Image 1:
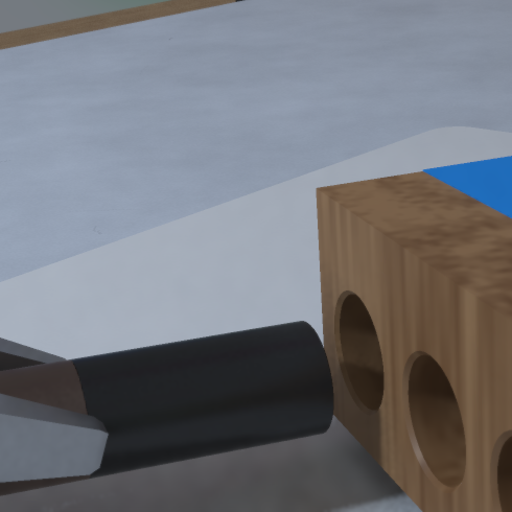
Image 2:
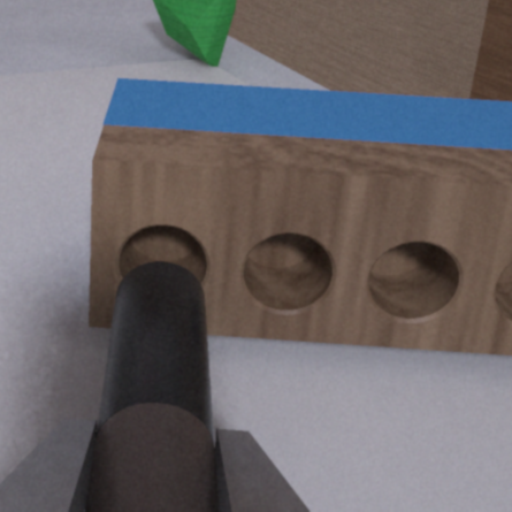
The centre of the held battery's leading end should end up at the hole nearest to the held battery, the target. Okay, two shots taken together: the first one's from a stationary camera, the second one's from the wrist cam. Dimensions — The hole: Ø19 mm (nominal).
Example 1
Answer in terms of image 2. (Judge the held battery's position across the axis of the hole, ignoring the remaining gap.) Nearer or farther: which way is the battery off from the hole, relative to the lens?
Farther
